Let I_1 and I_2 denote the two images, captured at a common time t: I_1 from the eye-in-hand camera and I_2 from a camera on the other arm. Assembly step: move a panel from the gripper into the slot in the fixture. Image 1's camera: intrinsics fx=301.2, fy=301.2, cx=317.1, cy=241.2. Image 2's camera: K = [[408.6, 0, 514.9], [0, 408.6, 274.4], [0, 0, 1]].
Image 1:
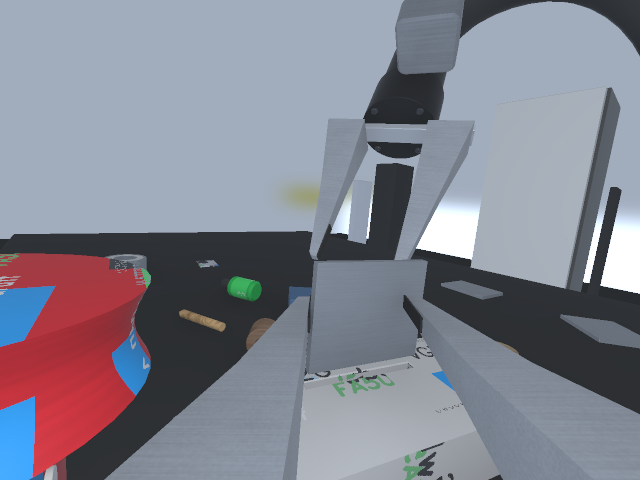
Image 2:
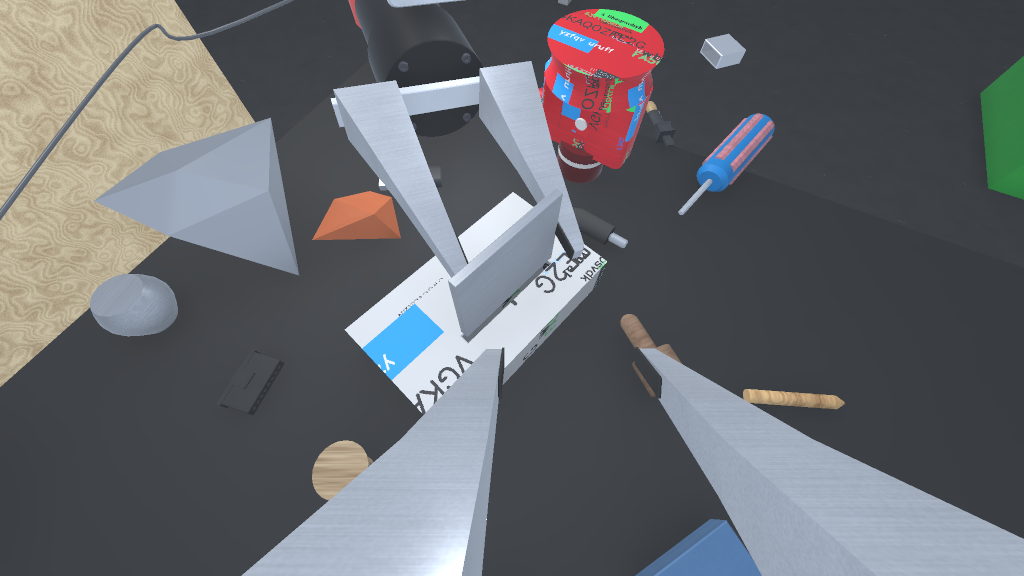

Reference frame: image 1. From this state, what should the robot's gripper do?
It's lined up and straight, so guide it straight in.
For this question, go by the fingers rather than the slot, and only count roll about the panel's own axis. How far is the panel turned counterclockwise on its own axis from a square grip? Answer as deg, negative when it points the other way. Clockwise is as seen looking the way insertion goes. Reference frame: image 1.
25
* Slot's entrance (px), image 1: [362, 373]
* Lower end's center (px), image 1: [364, 362]
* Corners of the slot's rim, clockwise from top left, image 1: [303, 382], [408, 362], [414, 366], [306, 388]
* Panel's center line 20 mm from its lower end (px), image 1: [368, 322]
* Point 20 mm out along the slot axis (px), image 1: [367, 334]
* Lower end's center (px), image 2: [508, 292]
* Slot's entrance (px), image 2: [508, 297]
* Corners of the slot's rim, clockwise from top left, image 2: [461, 336], [544, 257], [551, 263], [468, 342]
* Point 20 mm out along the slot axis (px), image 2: [508, 278]
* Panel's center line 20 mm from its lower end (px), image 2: [508, 272]
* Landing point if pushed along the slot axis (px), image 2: [508, 298]
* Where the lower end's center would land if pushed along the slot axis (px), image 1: [362, 373]
